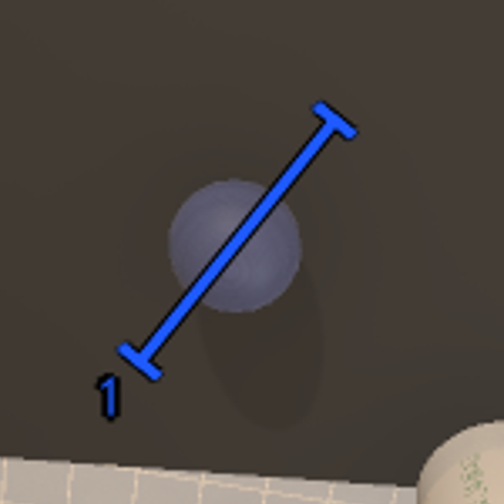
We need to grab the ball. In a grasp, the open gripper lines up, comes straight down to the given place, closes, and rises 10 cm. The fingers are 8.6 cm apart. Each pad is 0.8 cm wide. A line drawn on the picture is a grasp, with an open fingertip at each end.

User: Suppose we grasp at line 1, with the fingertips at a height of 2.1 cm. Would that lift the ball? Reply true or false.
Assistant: true
